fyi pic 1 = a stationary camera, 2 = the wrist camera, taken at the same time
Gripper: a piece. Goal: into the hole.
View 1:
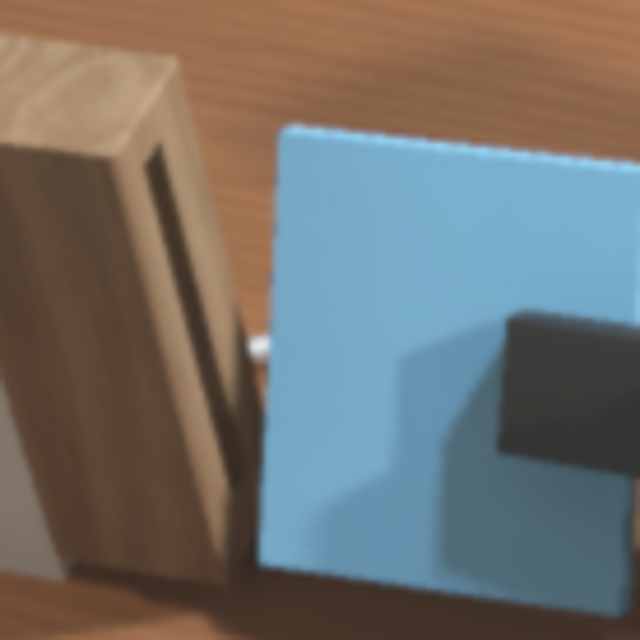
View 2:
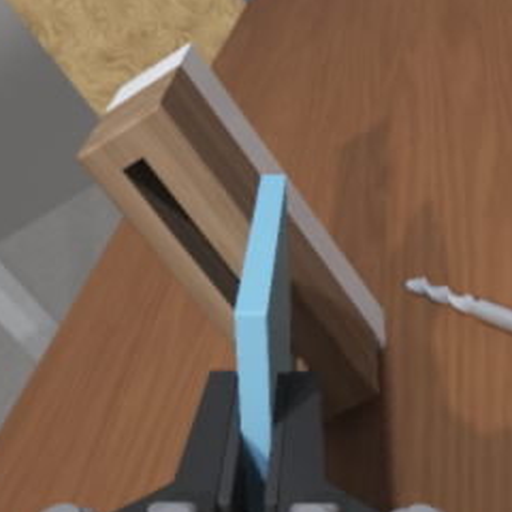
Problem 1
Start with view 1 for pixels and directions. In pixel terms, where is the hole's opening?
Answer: [196, 325]
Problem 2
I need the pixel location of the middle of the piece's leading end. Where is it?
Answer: [275, 345]
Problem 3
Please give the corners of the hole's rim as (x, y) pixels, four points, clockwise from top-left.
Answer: [160, 140], [246, 471], [230, 498], [143, 166]
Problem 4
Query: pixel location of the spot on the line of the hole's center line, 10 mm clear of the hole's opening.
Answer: [262, 335]
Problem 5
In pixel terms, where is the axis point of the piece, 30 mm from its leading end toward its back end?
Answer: [471, 371]
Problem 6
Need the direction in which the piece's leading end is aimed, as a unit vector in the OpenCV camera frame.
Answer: [-0.96, -0.10, 0.25]
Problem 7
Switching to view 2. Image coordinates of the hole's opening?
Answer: [224, 280]
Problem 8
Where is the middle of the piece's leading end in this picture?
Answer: [278, 312]
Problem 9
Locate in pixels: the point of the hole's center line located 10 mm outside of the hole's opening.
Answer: [219, 303]
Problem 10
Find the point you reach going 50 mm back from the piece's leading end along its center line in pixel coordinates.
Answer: [261, 462]
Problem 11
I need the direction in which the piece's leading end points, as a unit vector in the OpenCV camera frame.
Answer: [0.00, -0.48, 0.88]
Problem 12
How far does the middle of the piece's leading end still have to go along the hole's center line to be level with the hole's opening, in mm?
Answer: 6.7 mm
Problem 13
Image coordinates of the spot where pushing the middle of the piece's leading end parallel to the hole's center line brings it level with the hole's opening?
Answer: [280, 297]
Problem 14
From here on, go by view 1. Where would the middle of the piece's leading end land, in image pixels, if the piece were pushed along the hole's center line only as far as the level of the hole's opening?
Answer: [232, 339]
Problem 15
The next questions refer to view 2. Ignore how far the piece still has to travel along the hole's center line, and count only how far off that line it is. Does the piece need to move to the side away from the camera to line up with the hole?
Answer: No
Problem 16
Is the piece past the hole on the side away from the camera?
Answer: Yes
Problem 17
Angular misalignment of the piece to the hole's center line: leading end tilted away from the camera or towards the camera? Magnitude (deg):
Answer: away, 1.0 degrees
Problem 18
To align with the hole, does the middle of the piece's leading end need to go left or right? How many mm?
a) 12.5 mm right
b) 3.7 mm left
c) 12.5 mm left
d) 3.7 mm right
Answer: c
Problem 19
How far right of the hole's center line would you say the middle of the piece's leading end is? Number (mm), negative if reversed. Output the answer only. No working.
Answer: 12.5
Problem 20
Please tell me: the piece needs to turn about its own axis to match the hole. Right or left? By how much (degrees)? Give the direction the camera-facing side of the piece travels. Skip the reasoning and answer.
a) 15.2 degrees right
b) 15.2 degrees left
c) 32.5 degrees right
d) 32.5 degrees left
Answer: d
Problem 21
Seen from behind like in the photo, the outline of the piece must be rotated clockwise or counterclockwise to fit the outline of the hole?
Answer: counterclockwise
